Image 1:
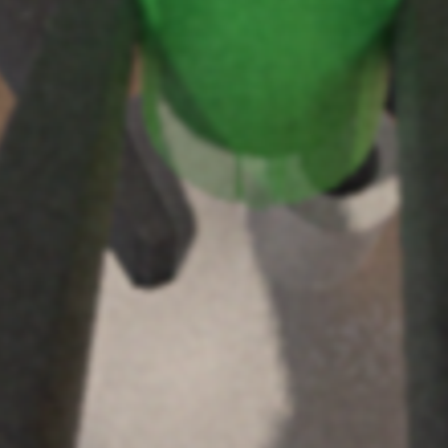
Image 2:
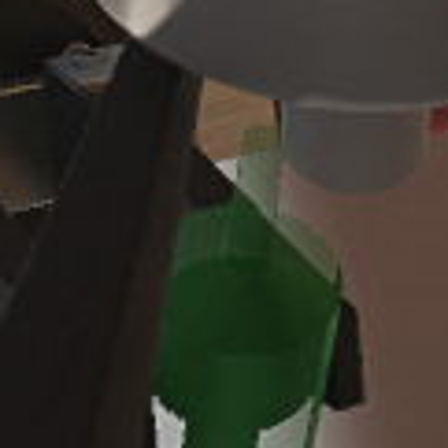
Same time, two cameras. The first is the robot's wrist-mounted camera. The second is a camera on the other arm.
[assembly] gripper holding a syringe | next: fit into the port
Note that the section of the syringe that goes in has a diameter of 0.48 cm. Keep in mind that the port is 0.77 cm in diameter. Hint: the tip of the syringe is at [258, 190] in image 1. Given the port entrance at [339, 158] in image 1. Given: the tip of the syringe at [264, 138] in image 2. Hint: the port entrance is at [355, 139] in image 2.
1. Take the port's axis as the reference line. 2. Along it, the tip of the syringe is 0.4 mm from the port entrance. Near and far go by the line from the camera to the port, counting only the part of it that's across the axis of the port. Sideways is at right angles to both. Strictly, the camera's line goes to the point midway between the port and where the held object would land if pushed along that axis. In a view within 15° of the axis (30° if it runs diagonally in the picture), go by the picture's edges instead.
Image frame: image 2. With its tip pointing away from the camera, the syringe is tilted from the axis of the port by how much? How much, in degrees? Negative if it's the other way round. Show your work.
Tip at [264, 138]
30 mm back along its center line: [232, 356]
If it were straight, that would be at [264, 330]
The difference has a component of 27.5 px closer to the camera
At about 8.36 px/mm, that's 27.5 / 8.36 = 3.3 mm
Its tail end leans asin(3.3 / 30) = 6° that way, so its tip points farther from the camera
Answer: 6

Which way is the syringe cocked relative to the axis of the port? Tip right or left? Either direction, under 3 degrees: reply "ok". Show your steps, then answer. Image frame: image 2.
Tip at [264, 138]
30 mm back along its center line: [232, 356]
If it were straight, that would be at [264, 330]
The difference has a component of 30.9 px left
At about 9.82 px/mm, that's 30.9 / 9.82 = 3.1 mm
Its tail end leans asin(3.1 / 30) = 6° that way, so its tip points right
Answer: Right

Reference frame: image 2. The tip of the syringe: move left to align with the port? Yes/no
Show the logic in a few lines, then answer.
Tip at [264, 138], port at [355, 139]
Gap along the axis ≈ 0.4 mm
Pushed straight in, it lands at [264, 134]
Its miss has a component of 91.0 px left
Scale that way ≈ 10.86 px/mm
Offset = 91.0 / 10.86 = 8.4 mm
Answer: No
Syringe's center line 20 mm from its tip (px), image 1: [263, 85]
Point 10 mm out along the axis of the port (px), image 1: [362, 115]
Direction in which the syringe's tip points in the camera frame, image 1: [-0.07, 0.59, 0.81]
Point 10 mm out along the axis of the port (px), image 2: [352, 208]
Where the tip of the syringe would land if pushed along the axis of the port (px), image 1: [257, 191]

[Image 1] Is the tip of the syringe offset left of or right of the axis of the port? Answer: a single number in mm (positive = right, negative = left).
-5.4
